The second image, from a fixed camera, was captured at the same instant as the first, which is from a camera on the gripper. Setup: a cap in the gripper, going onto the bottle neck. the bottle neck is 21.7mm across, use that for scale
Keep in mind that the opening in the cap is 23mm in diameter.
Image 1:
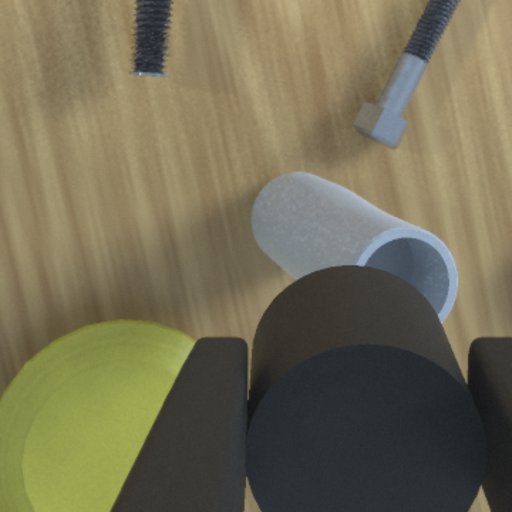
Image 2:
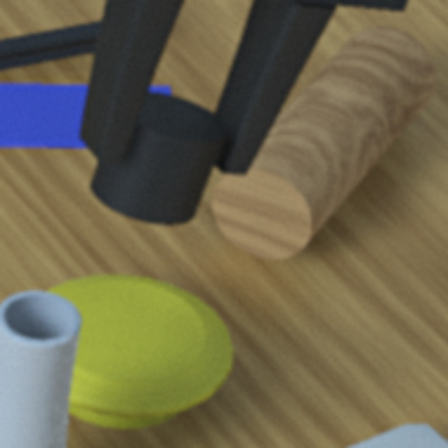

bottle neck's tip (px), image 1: (404, 285)
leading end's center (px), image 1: (349, 356)
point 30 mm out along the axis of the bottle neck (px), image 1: (482, 334)
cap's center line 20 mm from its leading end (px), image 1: (363, 440)
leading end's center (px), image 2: (142, 199)
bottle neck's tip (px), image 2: (38, 317)
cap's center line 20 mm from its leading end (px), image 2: (168, 127)
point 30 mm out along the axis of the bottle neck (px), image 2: (52, 225)
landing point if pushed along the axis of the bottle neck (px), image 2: (123, 305)
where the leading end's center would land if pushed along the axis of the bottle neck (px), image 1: (286, 293)
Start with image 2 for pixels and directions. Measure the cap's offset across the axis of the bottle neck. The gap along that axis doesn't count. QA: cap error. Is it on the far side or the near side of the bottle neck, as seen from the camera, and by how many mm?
Far side, 9 mm
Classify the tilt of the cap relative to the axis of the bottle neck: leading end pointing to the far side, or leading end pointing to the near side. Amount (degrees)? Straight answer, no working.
near side, 14°
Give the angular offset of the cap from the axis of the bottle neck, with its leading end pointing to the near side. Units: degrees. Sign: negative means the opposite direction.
+14
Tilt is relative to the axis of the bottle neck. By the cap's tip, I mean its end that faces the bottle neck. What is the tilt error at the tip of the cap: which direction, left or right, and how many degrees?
Left, 9°
